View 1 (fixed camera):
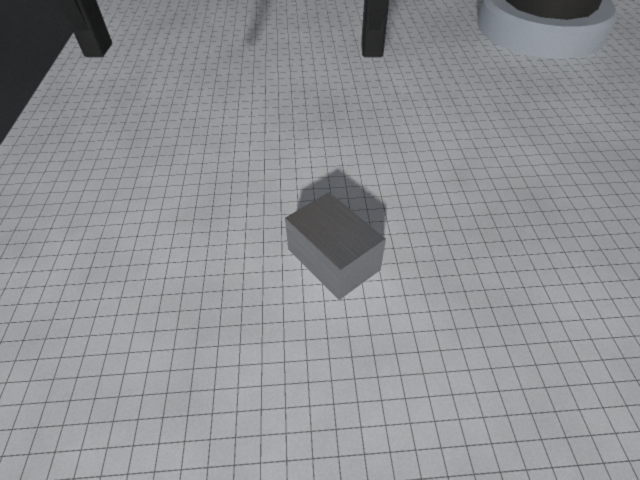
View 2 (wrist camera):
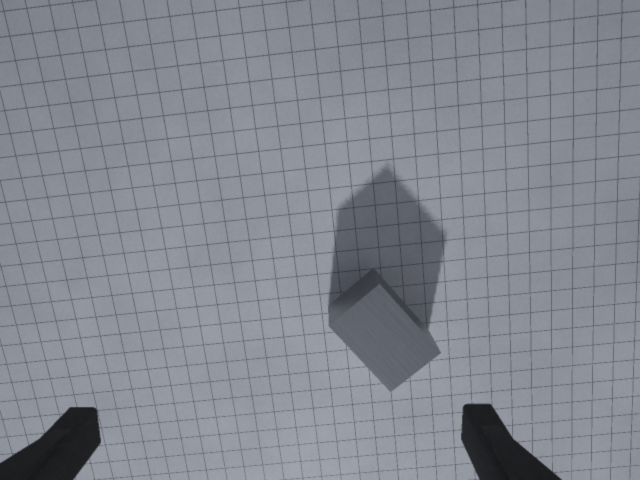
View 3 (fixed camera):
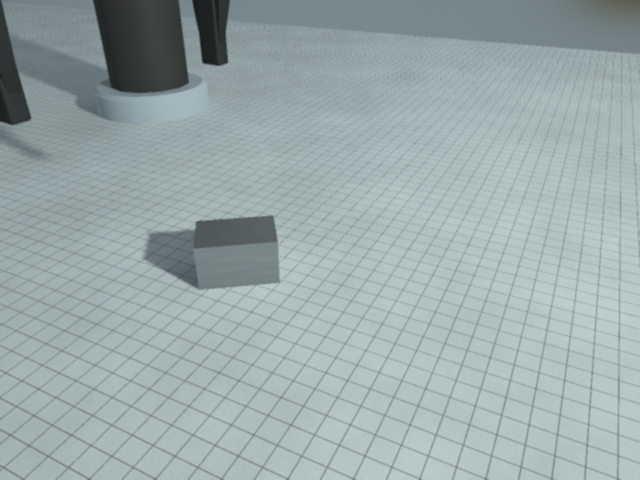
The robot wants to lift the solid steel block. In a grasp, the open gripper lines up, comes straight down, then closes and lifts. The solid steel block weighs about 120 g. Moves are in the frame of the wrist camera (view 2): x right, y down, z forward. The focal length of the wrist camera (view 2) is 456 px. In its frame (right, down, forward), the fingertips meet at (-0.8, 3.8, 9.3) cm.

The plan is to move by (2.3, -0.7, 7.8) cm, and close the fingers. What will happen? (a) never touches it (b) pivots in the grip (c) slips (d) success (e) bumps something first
d

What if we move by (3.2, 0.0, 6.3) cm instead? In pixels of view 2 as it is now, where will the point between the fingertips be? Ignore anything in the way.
(388, 349)

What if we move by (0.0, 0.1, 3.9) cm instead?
(291, 373)

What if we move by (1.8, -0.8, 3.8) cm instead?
(355, 342)

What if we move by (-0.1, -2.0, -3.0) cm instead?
(250, 369)

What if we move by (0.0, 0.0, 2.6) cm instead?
(288, 383)

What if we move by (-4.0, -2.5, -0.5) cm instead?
(72, 303)

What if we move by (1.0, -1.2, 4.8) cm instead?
(325, 321)

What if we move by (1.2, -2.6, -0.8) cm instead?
(341, 302)
